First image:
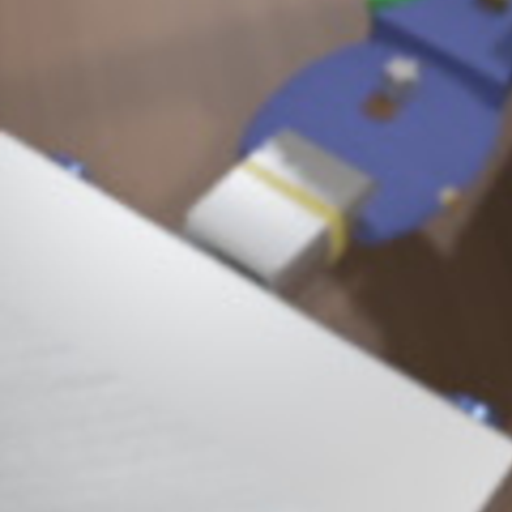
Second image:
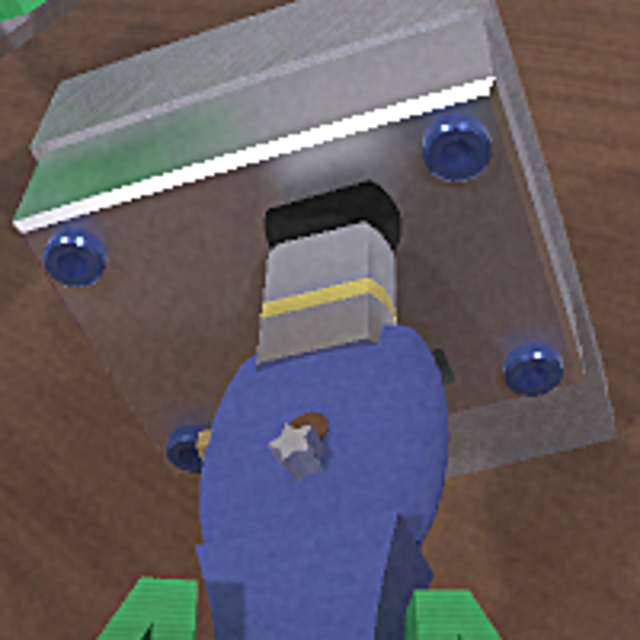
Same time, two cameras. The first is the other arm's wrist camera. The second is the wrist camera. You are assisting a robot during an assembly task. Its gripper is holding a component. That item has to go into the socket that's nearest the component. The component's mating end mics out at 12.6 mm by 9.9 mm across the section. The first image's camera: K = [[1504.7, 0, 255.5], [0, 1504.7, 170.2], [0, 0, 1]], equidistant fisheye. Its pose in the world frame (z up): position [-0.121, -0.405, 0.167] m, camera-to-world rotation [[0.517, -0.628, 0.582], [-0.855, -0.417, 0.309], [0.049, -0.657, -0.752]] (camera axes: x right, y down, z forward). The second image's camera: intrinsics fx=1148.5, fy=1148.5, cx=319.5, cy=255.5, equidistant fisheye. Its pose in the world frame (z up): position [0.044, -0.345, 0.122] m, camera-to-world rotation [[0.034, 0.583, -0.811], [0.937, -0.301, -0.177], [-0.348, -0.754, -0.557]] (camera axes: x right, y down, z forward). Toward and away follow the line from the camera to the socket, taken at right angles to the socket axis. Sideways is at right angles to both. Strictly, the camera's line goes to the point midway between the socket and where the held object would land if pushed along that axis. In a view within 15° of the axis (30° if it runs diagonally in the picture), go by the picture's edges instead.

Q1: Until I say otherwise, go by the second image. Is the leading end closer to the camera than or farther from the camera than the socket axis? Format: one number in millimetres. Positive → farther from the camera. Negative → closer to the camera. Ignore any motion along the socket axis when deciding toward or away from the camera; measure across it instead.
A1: -0.4
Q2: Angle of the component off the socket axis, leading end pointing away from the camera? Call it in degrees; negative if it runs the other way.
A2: -4
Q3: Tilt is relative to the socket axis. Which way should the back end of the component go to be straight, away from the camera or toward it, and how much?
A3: Toward the camera, 4 degrees.
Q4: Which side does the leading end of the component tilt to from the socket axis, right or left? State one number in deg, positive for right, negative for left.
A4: 0
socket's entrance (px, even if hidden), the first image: (187, 314)
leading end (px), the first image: (221, 274)
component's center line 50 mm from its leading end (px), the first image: (495, 19)
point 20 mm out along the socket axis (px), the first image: (313, 181)
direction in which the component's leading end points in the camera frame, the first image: [-0.60, 0.53, -0.60]
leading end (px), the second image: (332, 256)
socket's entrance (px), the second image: (332, 228)
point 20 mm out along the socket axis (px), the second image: (326, 358)
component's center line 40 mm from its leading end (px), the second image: (313, 606)
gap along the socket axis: 5.3 mm
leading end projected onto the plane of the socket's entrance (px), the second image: (333, 225)
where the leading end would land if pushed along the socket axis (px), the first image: (185, 311)
